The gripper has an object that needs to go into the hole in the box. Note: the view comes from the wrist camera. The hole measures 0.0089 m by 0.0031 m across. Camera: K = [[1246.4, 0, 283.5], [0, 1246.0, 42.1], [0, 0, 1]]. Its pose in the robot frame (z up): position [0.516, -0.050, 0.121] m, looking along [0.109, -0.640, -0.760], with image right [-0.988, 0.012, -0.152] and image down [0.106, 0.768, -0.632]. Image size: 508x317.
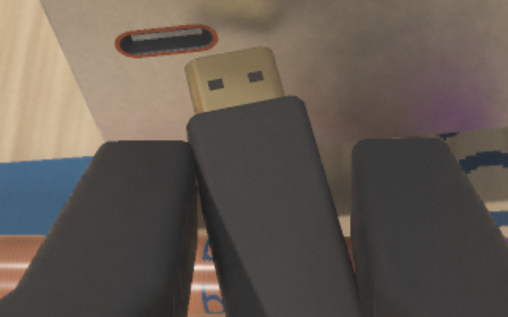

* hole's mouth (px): (166, 41)
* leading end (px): (228, 58)
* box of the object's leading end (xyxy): [184, 44, 271, 72]
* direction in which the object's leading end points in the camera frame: [-0.23, -0.80, 0.55]
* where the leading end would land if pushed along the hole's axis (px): (228, 39)
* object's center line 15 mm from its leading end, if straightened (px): (225, 196)
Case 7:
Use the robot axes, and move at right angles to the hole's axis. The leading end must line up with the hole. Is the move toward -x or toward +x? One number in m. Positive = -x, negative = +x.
-0.0058
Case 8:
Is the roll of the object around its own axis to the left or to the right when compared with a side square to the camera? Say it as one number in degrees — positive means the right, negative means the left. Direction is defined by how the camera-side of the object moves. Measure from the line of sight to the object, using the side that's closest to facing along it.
7
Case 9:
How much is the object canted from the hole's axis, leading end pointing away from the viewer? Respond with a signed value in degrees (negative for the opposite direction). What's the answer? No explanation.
-4
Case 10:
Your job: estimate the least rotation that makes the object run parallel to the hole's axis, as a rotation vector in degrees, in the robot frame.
[7, 0, -12]
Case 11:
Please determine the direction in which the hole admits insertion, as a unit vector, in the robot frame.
[0.00, -1.00, 0.00]
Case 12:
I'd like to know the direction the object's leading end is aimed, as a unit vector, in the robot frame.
[0.21, -0.97, 0.13]
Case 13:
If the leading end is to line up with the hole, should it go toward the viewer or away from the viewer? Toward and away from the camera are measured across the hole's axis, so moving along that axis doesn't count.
away
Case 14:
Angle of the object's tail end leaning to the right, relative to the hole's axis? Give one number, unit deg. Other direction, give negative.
13
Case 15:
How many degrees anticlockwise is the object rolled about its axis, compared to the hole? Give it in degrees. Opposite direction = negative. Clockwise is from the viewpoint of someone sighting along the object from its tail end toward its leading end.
-9
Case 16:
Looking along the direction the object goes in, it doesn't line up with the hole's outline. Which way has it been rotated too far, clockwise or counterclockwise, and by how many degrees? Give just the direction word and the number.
clockwise 9
